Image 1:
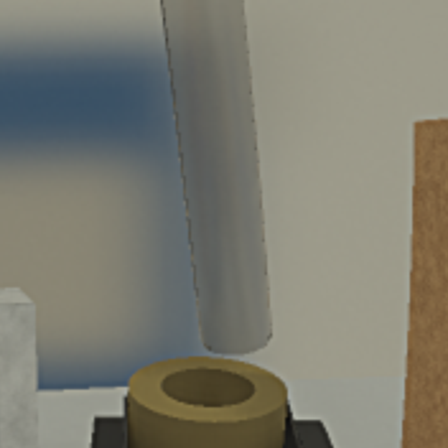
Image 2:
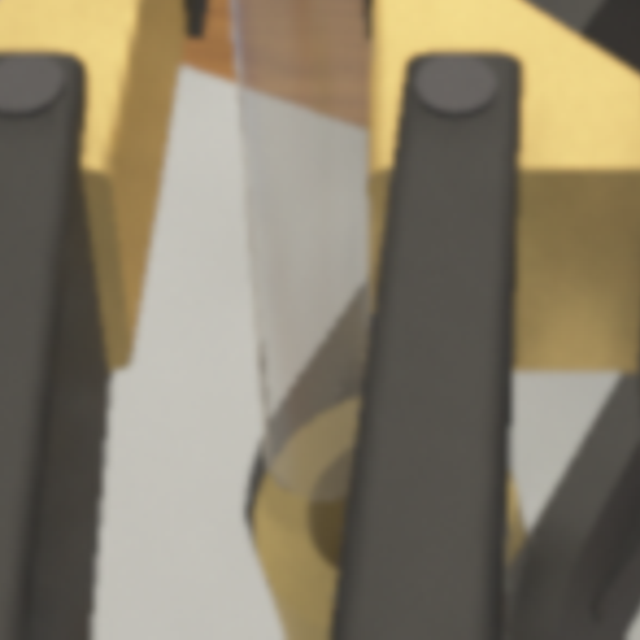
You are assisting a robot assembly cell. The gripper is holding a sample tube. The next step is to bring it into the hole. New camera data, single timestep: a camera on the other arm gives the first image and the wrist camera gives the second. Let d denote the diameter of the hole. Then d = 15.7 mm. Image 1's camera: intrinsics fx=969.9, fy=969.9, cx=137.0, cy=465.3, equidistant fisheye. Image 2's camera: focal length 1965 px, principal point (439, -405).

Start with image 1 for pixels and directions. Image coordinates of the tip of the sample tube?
(236, 340)

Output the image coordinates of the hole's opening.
(208, 386)

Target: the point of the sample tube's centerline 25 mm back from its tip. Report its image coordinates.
(222, 194)

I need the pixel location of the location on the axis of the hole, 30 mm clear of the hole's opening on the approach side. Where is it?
(216, 208)

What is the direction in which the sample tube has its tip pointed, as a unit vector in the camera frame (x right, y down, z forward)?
[0.13, 0.83, 0.54]

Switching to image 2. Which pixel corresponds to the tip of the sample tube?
(324, 451)

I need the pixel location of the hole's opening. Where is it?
(384, 505)

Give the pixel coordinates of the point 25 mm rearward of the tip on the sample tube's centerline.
(316, 277)

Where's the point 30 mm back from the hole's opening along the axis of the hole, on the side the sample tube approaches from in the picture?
(325, 302)

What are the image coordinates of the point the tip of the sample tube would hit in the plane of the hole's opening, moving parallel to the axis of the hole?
(339, 500)

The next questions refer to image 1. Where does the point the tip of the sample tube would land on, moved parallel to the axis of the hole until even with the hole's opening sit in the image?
(233, 383)

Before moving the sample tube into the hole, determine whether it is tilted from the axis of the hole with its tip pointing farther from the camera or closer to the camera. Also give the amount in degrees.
5 degrees farther

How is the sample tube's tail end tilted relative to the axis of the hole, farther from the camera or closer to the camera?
closer

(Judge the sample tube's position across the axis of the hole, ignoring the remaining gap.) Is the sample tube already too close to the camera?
No

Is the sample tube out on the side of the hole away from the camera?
Yes

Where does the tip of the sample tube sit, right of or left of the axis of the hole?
right

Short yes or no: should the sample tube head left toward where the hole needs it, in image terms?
Yes

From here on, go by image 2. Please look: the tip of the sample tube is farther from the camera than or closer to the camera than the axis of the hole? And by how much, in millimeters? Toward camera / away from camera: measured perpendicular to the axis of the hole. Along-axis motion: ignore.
2.3 mm farther

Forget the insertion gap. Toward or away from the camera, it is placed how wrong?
Too far away from the camera
